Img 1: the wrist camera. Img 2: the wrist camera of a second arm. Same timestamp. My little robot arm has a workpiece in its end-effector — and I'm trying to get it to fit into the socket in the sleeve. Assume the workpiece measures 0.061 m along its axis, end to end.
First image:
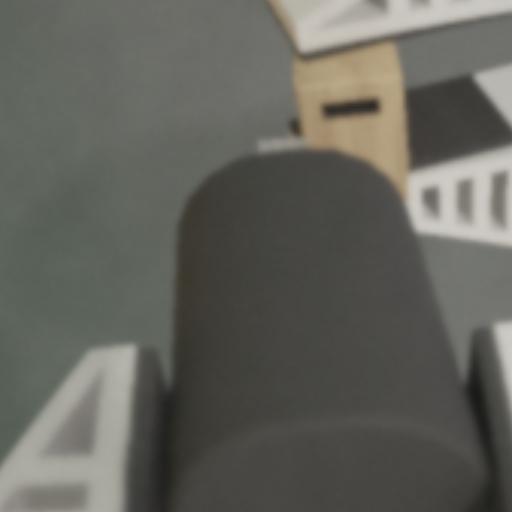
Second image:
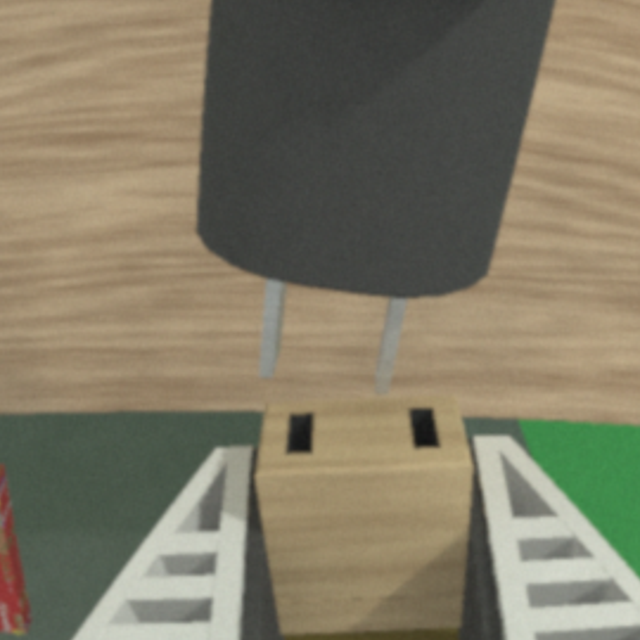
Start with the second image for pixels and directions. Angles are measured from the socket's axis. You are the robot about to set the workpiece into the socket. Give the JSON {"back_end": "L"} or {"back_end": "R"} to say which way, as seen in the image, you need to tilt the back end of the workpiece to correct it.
{"back_end": "L"}
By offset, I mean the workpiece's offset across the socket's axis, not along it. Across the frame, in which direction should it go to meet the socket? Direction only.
right
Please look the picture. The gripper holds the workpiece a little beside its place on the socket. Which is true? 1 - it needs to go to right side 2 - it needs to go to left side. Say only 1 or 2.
1
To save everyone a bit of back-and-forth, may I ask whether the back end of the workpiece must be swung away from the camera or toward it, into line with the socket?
Away
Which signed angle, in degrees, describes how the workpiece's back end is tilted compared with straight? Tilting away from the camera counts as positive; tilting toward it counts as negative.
-3.9°
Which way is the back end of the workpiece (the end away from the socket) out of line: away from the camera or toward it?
Toward it
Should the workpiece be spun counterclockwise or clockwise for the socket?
Counterclockwise
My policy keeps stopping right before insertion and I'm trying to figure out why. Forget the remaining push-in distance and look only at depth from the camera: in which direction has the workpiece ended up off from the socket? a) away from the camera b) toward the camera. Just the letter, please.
a
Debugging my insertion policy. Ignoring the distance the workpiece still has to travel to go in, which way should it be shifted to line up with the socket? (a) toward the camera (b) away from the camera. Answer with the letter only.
a
